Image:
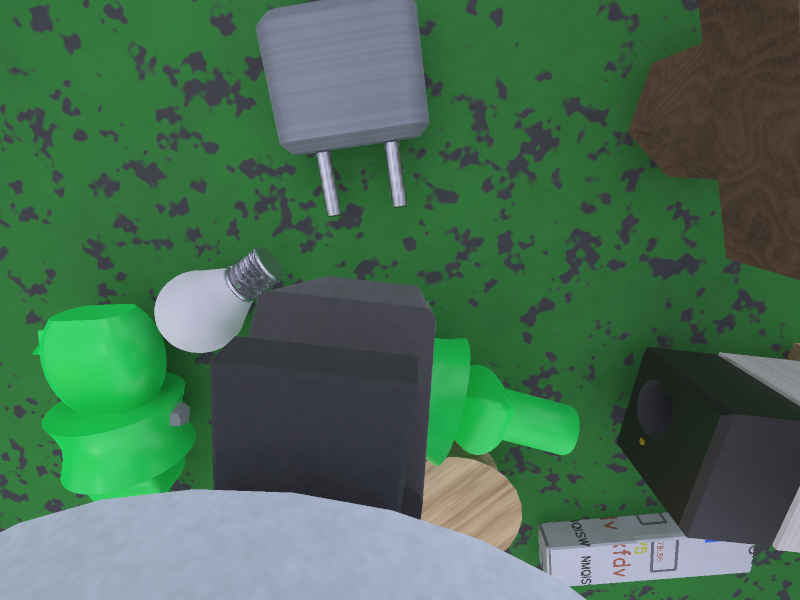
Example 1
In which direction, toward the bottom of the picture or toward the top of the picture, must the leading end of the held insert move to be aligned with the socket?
Up
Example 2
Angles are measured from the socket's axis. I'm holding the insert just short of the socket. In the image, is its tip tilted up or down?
Down
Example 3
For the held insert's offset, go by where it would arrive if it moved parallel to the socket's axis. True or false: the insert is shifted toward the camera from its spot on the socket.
False
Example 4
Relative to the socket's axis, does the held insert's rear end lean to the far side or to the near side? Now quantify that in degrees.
4° to the near side
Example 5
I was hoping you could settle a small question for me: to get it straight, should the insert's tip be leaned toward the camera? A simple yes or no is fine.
Yes
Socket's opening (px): [653, 409]
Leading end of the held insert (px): [567, 430]
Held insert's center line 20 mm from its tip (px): [502, 413]
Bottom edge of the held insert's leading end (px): [563, 454]
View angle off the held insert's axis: 63°
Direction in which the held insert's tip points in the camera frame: [0.96, 0.26, 0.05]
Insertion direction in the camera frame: [0.99, 0.11, 0.01]
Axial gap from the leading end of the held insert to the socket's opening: 22 mm
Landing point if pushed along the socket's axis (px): [639, 438]
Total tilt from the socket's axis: 9°
